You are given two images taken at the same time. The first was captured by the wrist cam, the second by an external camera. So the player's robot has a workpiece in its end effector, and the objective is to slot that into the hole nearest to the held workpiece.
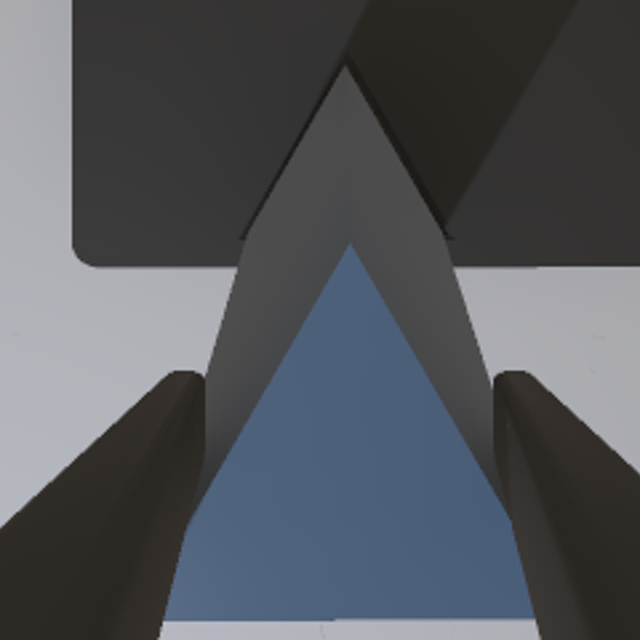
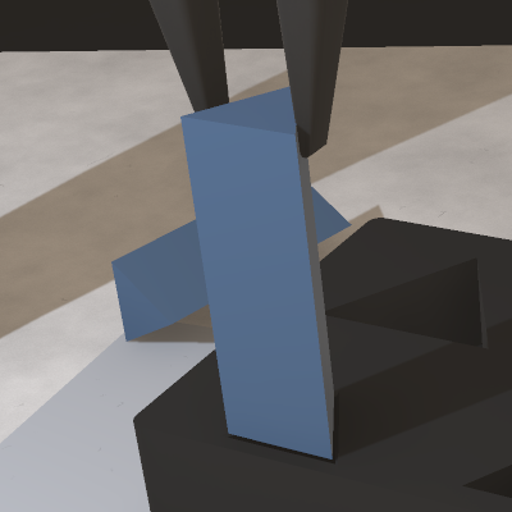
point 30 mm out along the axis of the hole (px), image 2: (289, 352)
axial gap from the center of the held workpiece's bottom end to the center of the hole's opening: 0.3 mm
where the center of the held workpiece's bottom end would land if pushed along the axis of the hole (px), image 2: (298, 428)
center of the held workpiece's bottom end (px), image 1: (345, 176)
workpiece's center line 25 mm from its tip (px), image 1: (345, 212)
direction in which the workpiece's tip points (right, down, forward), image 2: [0.05, 0.86, 0.50]
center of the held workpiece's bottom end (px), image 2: (298, 428)
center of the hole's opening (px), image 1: (347, 177)
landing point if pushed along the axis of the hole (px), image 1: (345, 176)
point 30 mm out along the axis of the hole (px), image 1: (347, 220)
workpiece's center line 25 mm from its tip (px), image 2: (290, 364)
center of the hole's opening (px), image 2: (299, 429)
